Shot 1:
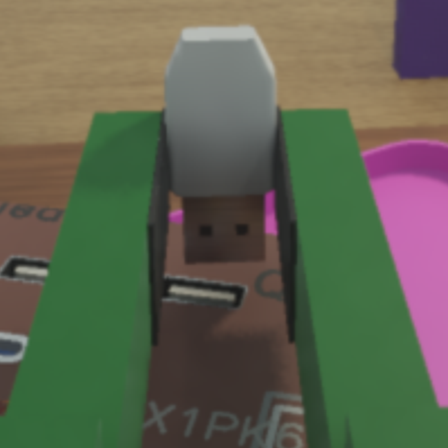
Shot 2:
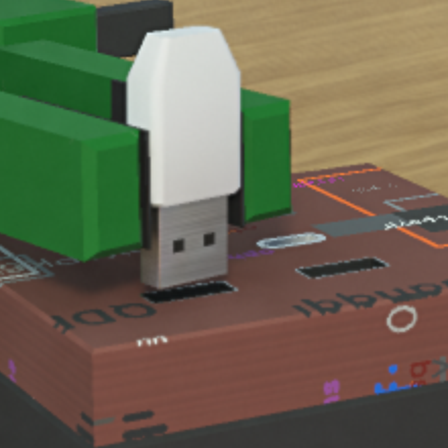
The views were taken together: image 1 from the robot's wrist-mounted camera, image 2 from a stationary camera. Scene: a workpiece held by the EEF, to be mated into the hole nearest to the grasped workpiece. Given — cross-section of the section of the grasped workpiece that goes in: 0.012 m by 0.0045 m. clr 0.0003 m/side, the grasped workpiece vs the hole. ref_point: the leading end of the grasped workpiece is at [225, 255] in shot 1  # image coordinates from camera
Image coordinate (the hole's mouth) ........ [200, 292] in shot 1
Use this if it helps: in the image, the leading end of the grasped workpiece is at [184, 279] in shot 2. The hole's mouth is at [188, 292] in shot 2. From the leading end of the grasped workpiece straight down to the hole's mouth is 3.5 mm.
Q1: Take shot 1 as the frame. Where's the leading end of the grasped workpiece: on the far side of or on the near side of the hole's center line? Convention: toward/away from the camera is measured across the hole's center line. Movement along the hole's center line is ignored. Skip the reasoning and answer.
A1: far side

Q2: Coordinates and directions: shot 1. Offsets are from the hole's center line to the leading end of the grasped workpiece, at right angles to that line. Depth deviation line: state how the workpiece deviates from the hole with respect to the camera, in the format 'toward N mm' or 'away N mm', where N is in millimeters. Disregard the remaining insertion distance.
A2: away 3.8 mm

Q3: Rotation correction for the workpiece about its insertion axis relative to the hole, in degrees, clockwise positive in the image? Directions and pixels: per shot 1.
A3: +14

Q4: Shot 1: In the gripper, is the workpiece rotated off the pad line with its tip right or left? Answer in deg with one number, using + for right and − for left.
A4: 1

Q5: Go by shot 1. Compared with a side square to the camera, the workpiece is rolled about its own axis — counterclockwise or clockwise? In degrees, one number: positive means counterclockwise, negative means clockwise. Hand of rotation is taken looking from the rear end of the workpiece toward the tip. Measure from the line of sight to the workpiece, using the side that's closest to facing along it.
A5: -1
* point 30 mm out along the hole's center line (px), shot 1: [197, 103]
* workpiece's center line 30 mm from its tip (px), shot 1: [219, 67]
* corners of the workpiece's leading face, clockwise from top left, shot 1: [185, 248], [264, 245], [266, 262], [184, 265]
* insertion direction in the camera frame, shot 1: [0.00, 0.95, 0.31]
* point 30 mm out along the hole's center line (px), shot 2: [184, 84]
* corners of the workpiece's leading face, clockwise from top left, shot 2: [139, 283], [208, 268], [228, 274], [159, 290]
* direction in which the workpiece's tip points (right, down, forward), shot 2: [-0.01, 0.99, 0.14]
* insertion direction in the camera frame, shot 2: [0.00, 0.99, 0.15]
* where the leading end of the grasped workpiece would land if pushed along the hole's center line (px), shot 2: [185, 303]
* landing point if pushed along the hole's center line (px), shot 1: [225, 275]
